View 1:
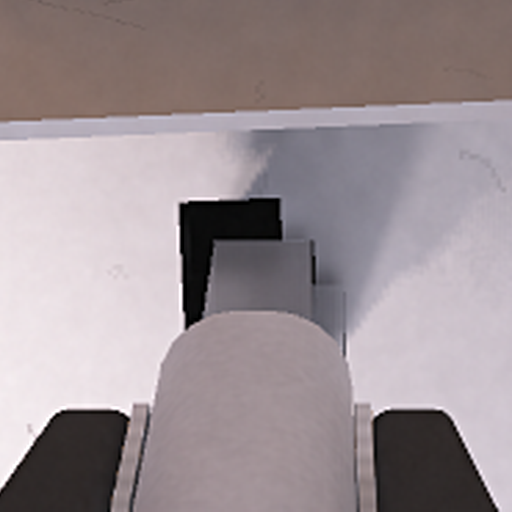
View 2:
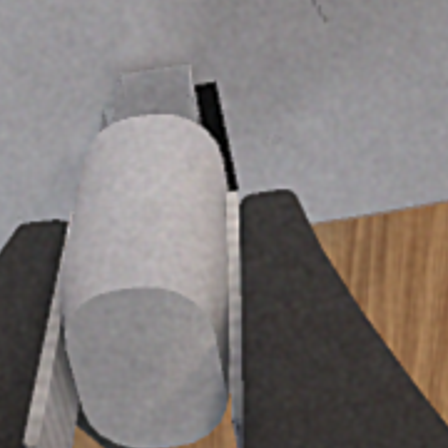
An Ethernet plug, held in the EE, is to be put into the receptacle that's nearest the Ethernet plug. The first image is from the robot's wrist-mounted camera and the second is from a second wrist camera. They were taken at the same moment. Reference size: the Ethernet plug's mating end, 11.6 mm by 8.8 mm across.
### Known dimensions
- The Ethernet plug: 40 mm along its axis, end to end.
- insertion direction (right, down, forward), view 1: [-0.05, -0.19, 0.98]
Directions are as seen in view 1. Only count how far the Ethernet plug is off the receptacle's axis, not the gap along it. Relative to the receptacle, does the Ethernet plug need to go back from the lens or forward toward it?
Forward toward the lens, 3 mm.
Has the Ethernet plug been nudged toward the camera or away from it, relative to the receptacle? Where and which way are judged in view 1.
Away from it
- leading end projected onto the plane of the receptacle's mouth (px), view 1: x=263, y=315
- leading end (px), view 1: x=263, y=317
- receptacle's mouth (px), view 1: x=232, y=281
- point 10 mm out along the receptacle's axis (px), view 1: x=232, y=349
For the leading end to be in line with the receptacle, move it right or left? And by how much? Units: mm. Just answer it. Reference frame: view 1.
left, 2 mm
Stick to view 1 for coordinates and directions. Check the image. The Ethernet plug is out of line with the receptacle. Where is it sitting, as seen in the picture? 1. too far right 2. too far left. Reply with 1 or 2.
1
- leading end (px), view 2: x=165, y=123
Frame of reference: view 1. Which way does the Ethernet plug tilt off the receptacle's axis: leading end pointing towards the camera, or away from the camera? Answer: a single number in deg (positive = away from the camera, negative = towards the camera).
-0.3
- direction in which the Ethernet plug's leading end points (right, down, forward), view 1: [0.00, -0.19, 0.98]
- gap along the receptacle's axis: 0 mm
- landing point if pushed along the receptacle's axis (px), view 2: x=165, y=121
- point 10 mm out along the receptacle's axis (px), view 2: x=185, y=192
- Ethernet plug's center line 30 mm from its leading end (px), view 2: x=152, y=294
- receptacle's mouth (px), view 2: x=192, y=142
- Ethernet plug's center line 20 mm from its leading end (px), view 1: x=252, y=475
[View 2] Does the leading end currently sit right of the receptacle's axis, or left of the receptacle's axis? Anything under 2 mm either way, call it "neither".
left
